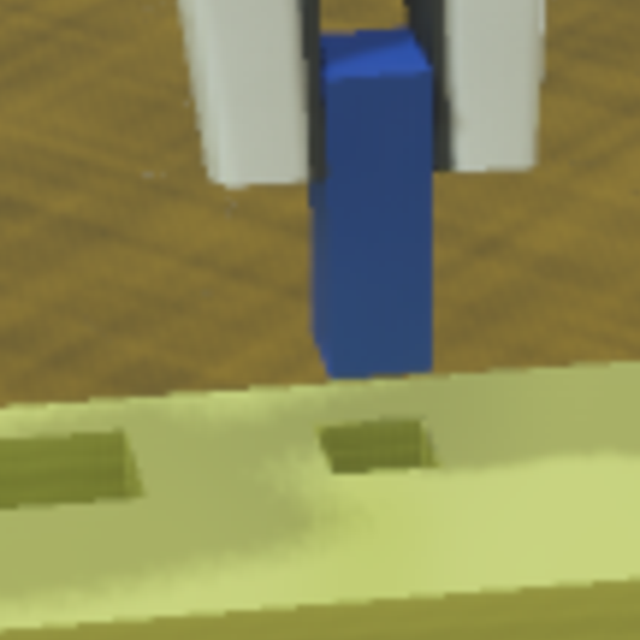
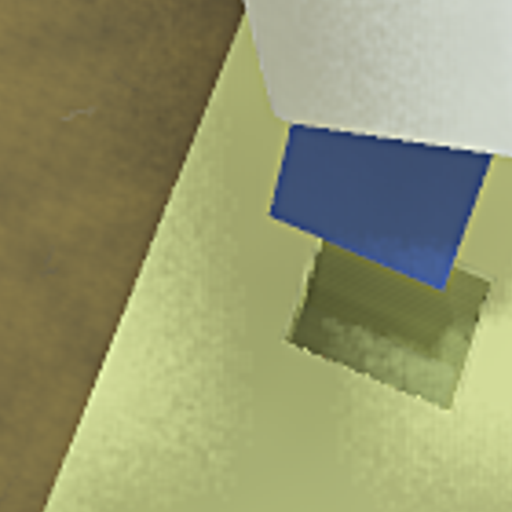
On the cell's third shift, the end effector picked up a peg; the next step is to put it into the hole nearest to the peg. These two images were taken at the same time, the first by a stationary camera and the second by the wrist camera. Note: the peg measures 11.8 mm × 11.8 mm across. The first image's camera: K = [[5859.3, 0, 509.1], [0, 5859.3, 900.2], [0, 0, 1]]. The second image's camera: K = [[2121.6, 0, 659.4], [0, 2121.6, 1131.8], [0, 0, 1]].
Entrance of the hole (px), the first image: (377, 445)
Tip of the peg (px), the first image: (372, 356)
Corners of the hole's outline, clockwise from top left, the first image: (315, 425), (419, 417), (440, 465), (334, 473)
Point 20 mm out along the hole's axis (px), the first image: (378, 284)
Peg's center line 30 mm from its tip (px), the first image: (369, 109)
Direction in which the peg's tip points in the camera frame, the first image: [0.00, 0.86, 0.52]
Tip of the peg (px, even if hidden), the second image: (378, 193)
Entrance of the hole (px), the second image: (391, 307)
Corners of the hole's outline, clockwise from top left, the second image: (332, 208), (492, 279), (451, 407), (285, 337)
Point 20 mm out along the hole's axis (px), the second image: (466, 96)
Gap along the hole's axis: 0.95 cm
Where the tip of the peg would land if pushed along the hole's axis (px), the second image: (347, 288)
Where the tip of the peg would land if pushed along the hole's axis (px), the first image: (371, 432)
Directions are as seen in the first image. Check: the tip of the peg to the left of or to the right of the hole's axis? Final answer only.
Left
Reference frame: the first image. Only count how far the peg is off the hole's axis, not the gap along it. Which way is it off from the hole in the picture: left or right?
Left
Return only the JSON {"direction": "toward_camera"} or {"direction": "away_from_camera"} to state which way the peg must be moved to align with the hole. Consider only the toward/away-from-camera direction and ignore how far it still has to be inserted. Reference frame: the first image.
{"direction": "toward_camera"}
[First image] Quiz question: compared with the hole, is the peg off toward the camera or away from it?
Away from it
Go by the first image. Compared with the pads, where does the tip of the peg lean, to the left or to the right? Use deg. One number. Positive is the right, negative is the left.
1
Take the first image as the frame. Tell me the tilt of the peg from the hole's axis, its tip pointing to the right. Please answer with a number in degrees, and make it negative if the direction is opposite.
1
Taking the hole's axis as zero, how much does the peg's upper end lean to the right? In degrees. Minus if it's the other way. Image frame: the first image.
-1
